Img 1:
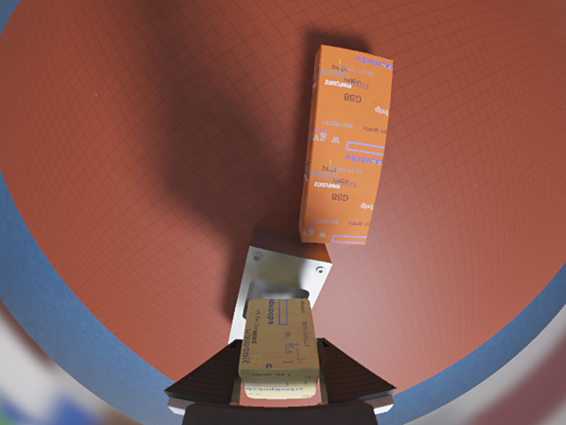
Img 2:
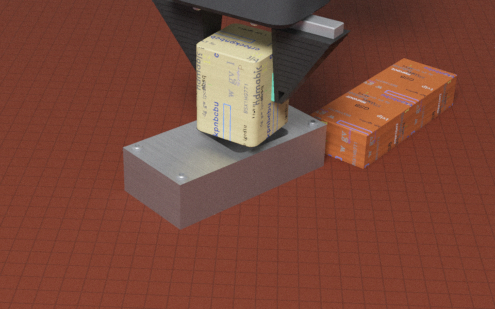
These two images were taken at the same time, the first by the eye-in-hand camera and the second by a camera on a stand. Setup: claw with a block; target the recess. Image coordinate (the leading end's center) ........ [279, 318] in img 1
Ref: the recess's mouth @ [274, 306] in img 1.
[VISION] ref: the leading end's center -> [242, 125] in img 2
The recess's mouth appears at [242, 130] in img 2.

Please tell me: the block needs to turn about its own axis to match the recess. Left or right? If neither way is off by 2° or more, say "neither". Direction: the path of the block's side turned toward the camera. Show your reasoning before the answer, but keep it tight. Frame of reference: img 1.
Across its leading end, its midline runs from [251, 318] to [308, 317]
Matched to the recess, that would run from [252, 313] to [306, 322]
So it's rolled about 16° left
Answer: right
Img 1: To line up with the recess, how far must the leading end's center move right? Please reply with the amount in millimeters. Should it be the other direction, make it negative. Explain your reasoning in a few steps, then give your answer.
Leading end at [279, 318], recess at [274, 306]
Gap along the axis ≈ 6.5 mm
Pushed straight in, it lands at [279, 311]
Its miss has a component of 5.4 px right
Scale that way ≈ 1.51 px/mm
Offset = 5.4 / 1.51 = 3.6 mm
Answer: -3.6
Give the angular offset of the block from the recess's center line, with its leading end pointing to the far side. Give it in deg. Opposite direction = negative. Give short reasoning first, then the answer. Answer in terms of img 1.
Leading end at [279, 318]
30 mm back along its center line: [279, 356]
If it were straight, that would be at [280, 356]
The difference has a component of 0.3 px to the far side
At about 0.92 px/mm, that's 0.3 / 0.92 = 0.3 mm
Its rear end leans asin(0.3 / 30) = 1° that way, so its leading end points to the near side
Answer: -1
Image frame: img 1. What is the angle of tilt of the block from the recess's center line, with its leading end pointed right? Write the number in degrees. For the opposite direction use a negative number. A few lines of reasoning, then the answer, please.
Leading end at [279, 318]
30 mm back along its center line: [279, 356]
If it were straight, that would be at [280, 356]
The difference has a component of 0.1 px left
At about 1.8 px/mm, that's 0.1 / 1.8 = 0.1 mm
Its rear end leans asin(0.1 / 30) = 0° that way
Answer: 0
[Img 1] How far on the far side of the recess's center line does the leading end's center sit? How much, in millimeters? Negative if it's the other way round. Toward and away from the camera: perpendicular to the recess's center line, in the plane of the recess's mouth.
5.2
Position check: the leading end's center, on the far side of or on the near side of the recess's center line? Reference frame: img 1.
far side
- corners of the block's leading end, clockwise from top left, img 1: [248, 298], [309, 297], [306, 334], [254, 335]
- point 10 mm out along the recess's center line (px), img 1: [274, 317]
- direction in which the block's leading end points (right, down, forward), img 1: [-0.01, -0.38, 0.93]
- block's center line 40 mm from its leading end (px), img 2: [244, 57]
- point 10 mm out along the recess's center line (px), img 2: [242, 113]
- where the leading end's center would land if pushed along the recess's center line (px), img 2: [242, 135]
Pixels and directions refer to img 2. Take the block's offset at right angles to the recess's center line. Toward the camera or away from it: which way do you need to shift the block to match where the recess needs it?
Away
